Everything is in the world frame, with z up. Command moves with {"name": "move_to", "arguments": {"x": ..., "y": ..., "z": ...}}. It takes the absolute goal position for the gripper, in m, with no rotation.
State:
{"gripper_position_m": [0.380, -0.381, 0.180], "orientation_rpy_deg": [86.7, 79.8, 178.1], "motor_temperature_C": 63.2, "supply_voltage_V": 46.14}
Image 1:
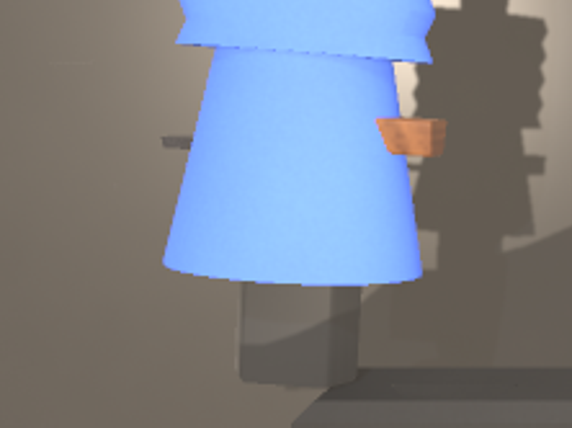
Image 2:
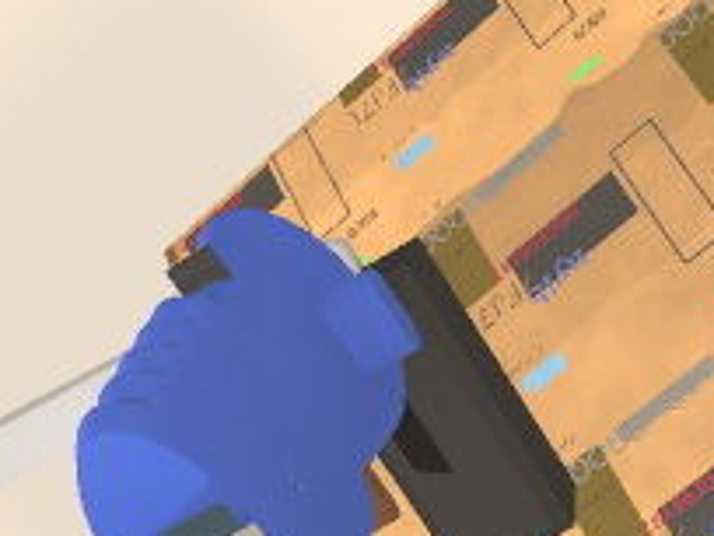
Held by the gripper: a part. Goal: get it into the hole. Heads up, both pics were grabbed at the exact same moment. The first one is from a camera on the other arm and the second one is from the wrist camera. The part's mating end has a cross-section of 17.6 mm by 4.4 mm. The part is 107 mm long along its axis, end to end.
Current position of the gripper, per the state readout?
[0.380, -0.381, 0.180]

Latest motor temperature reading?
63.2 C
